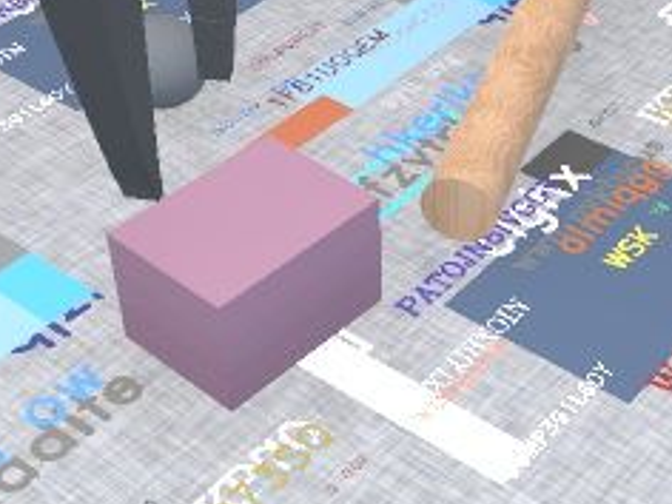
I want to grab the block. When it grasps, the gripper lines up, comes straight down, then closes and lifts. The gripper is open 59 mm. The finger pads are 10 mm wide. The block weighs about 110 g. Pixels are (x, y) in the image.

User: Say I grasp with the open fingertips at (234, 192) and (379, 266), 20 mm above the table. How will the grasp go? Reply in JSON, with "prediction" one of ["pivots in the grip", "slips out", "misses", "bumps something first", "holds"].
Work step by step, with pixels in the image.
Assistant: Way in: clear.
The fingers overlap it by 21 mm from their tips.
Width at the pads: 47 mm
Once gripped, the pads press on it head-on.
Weight: about 110 g
Center of mass: (251, 267), 24 mm horizontally from the middle of where it's gripped
The pads can hold that.
Answer: {"prediction": "holds"}
